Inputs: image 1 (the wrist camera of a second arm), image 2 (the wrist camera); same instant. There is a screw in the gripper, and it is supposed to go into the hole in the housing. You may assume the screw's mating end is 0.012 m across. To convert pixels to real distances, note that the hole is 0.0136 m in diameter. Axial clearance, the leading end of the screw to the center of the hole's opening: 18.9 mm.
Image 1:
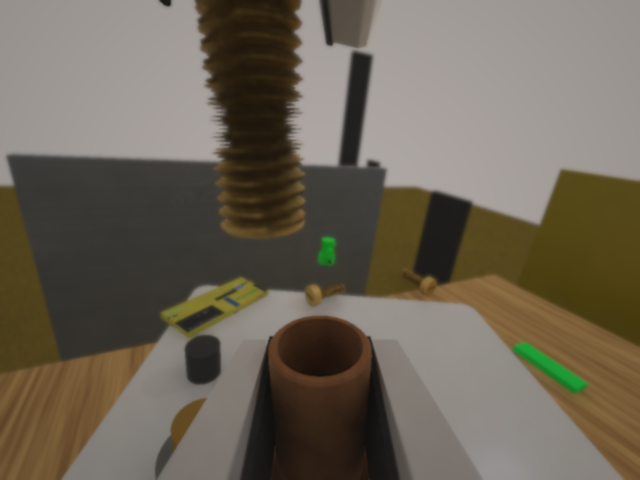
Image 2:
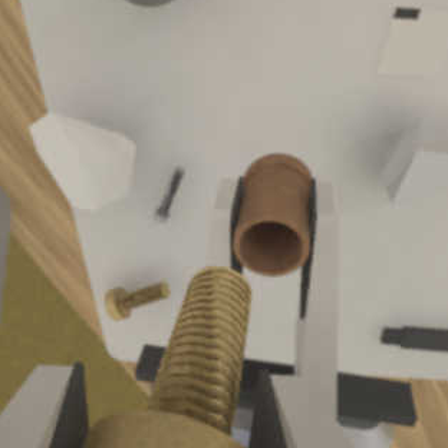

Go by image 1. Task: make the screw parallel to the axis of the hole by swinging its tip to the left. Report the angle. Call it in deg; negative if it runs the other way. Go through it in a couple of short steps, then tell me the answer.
Tip at (264, 225)
20 mm back along its center line: (253, 66)
If it were straight, that would be at (253, 66)
The difference has a component of 0.0 px to the right
At about 8.48 px/mm, that's 0.0 / 8.48 = 0.0 mm
Its back end leans asin(0.0 / 20) = 0° that way
So: 0

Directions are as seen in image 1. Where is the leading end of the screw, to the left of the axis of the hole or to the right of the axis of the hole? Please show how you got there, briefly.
Tip at (264, 225), hole at (320, 343)
Gap along the axis ≈ 18.9 mm
Pushed straight in, it lands at (271, 334)
Its miss has a component of 47.9 px to the left
Scale that way ≈ 6.22 px/mm
Offset = 47.9 / 6.22 = 7.7 mm
So: left

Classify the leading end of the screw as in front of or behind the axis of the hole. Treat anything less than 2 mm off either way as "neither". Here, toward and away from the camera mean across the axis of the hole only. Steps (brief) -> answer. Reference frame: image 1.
Image 1: tip at (264, 225), hole at (320, 343)
Image 2: tip at (220, 290), hole at (270, 248)
Let g be the gap along the axis, d the offset away from image 1's camera, and s the offset to the right in image 1
s ≈ -7.7 mm
In image 1 it looks 16.0 mm out along the axis: 0.77 g + 0.63 d + 0.06 s = 16.0
In image 2 it looks 8.8 mm out along the axis: 0.55 g - 0.83 d - 0.12 s = 8.8
Solving: g = 18.9 mm, d = 3.0 mm
So: behind
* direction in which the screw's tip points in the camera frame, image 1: [0.00, 0.94, 0.35]
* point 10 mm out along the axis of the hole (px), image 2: (267, 275)
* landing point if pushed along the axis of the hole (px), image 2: (233, 236)

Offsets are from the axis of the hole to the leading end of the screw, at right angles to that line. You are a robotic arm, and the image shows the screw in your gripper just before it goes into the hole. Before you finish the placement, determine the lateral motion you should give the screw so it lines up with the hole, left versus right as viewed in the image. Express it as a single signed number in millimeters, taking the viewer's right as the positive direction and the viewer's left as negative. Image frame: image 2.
+8.2 mm

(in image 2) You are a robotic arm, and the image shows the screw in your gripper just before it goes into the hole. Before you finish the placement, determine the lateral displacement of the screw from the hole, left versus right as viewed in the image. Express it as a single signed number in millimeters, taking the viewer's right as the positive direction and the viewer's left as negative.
-8.2 mm

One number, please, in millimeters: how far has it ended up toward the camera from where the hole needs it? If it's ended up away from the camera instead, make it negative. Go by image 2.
+1.2 mm

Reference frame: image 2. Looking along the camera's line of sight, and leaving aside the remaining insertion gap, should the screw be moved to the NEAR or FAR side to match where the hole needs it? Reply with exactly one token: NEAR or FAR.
FAR
